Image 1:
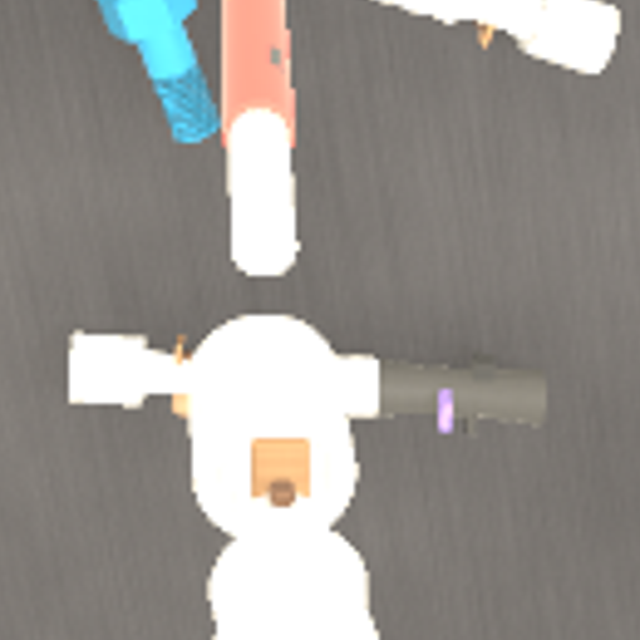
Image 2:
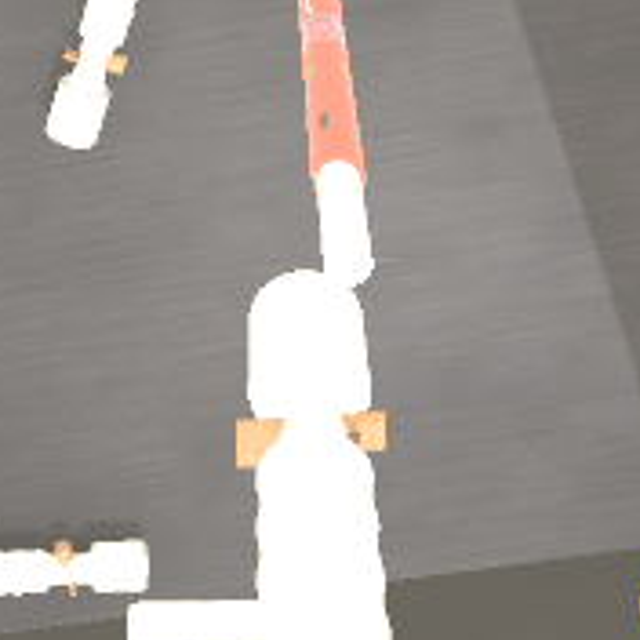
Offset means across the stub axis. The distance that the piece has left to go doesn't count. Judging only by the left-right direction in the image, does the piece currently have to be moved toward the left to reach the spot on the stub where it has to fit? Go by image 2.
No
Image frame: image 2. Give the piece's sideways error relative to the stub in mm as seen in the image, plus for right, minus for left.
-5 mm
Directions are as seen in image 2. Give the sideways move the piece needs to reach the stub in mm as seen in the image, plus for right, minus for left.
+5 mm
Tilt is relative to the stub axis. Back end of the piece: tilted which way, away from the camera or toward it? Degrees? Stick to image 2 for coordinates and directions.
Away from the camera, 3°
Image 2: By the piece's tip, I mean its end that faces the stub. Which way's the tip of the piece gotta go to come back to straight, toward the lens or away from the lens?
Away
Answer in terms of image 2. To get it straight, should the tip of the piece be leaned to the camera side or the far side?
Lean it 3° to the far side.
